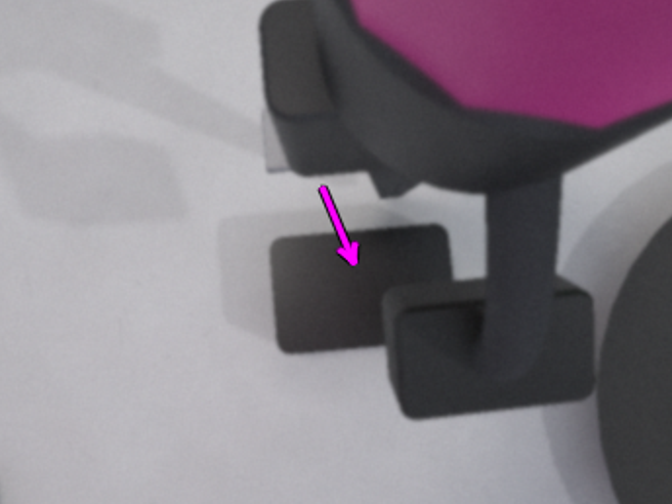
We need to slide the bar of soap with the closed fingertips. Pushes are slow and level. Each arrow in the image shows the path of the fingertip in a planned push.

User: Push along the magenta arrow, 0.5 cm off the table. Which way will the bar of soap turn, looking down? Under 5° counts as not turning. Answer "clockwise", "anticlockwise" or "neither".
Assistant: neither
